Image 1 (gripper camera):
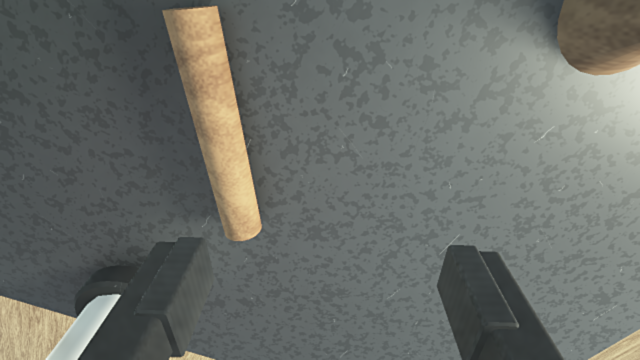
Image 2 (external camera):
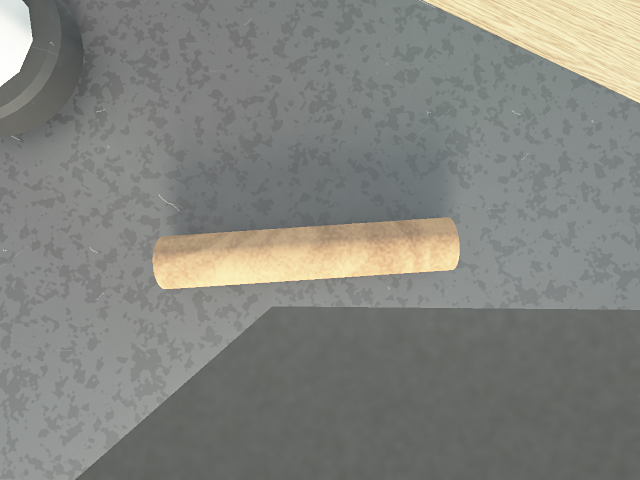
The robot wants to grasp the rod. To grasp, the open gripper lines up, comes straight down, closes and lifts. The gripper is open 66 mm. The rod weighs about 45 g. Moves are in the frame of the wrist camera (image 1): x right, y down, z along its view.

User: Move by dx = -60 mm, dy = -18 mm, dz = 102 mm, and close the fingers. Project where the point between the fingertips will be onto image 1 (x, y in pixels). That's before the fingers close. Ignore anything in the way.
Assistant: [222, 189]

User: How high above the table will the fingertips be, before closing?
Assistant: 31 mm

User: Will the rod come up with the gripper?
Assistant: No.

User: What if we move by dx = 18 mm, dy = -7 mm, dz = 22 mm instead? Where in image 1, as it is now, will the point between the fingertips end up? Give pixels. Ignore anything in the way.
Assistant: [376, 226]
